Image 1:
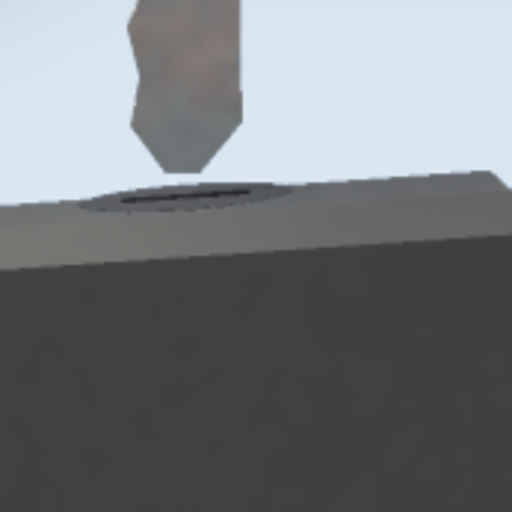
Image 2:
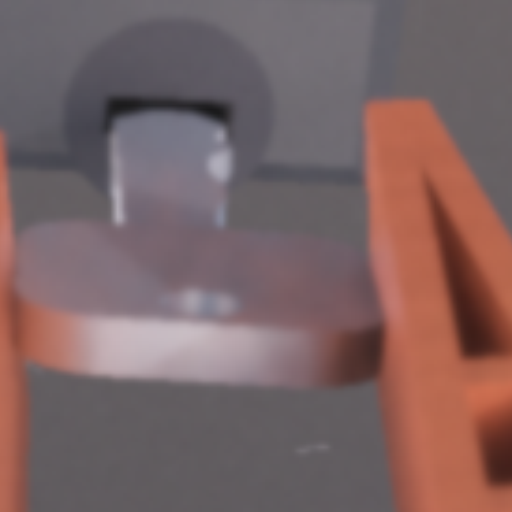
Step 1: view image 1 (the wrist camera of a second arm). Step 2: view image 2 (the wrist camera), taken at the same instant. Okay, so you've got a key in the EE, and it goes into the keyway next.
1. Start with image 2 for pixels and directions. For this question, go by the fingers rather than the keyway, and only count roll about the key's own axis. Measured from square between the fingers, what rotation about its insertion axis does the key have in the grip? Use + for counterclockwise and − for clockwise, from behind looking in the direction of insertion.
-9°
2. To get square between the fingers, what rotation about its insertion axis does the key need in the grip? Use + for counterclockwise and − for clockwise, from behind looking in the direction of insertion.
9°
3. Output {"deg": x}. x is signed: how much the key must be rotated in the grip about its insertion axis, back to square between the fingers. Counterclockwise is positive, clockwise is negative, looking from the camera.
{"deg": 9}
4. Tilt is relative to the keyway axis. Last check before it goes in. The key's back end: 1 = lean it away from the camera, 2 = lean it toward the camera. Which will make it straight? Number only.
1
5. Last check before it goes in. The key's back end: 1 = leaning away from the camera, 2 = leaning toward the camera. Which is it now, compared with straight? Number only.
2
